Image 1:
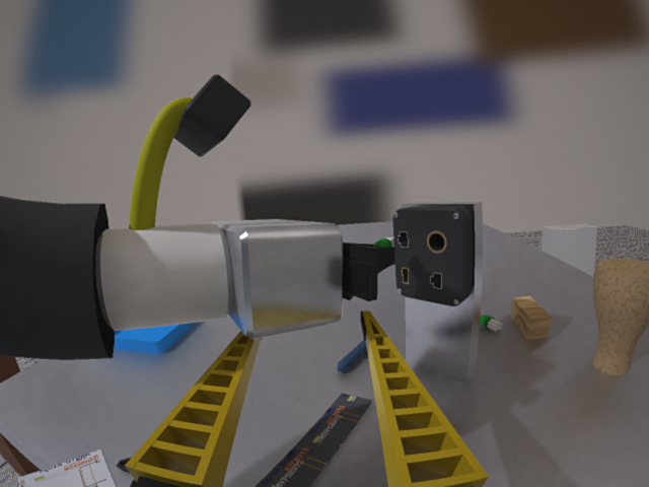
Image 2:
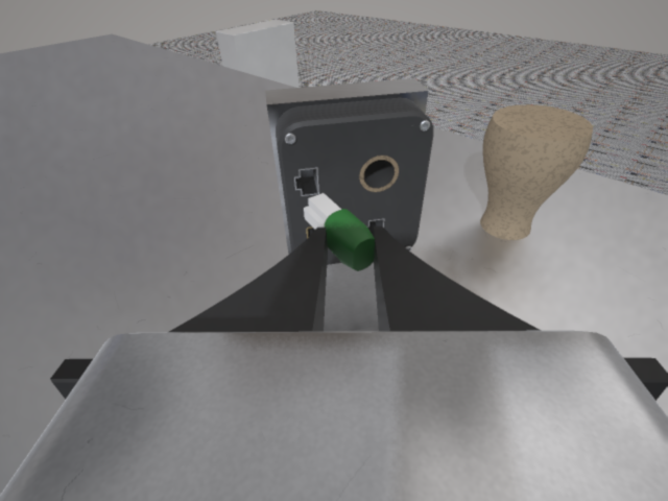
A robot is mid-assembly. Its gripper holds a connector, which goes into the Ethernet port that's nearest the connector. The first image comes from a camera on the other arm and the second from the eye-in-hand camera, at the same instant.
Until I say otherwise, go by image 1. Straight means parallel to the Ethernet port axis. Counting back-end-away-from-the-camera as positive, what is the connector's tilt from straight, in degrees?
-21 degrees
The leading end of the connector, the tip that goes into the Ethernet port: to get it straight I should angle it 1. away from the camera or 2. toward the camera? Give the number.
2
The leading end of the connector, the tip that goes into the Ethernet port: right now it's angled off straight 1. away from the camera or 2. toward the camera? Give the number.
1
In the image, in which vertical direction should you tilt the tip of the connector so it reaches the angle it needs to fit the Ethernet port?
Down
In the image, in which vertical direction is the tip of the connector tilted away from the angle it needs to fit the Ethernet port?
Up
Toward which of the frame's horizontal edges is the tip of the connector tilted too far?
Toward the top edge
